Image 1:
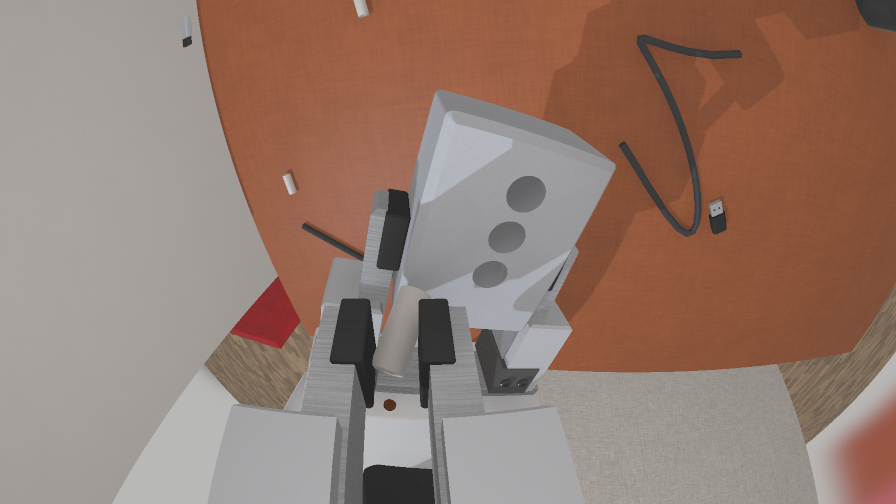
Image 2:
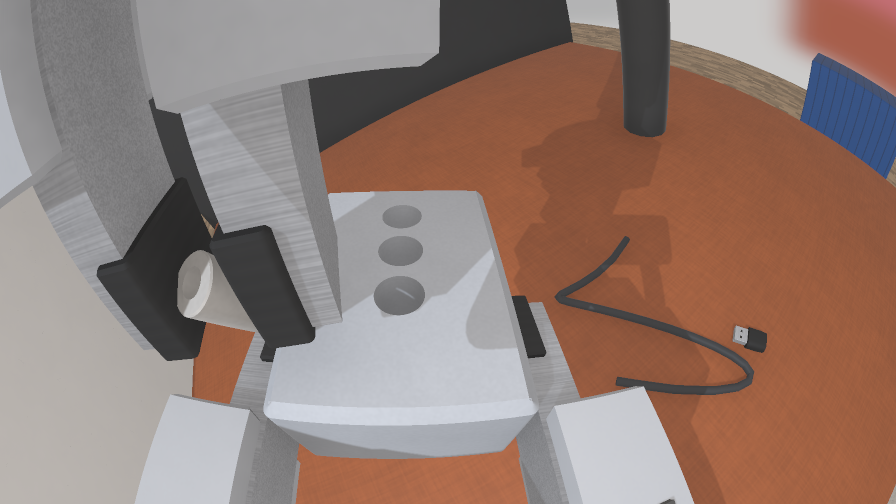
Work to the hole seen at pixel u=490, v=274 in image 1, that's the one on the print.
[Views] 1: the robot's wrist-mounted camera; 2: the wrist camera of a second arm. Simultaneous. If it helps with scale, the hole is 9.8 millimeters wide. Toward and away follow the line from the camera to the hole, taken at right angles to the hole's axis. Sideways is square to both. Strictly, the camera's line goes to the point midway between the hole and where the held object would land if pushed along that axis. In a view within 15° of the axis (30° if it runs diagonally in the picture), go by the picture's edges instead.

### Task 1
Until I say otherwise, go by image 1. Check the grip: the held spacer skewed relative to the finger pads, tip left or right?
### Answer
Right
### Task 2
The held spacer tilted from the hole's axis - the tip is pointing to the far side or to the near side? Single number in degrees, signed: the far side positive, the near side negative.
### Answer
-19
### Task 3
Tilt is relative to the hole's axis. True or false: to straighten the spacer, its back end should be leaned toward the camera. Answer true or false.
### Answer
true
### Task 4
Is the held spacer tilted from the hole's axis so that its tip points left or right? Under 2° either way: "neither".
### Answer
Right
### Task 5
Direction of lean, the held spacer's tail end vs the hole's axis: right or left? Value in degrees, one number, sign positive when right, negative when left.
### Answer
-26
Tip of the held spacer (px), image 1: (415, 293)
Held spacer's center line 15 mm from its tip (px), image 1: (395, 347)
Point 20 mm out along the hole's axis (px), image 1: (508, 332)
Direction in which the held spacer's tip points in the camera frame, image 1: [0.29, -0.83, 0.48]
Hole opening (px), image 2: (399, 294)
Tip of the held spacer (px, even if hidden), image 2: (289, 313)
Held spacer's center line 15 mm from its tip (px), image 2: (227, 294)
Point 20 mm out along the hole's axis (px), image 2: (392, 206)
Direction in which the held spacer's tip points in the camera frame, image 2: [0.19, 0.32, 0.93]
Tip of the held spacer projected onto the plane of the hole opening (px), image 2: (295, 324)
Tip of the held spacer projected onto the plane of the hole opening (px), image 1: (415, 285)
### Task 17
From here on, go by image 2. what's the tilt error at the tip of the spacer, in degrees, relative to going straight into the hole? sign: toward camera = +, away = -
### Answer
-21°
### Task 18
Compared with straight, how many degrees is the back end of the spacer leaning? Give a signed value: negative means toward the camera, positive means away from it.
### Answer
-21°
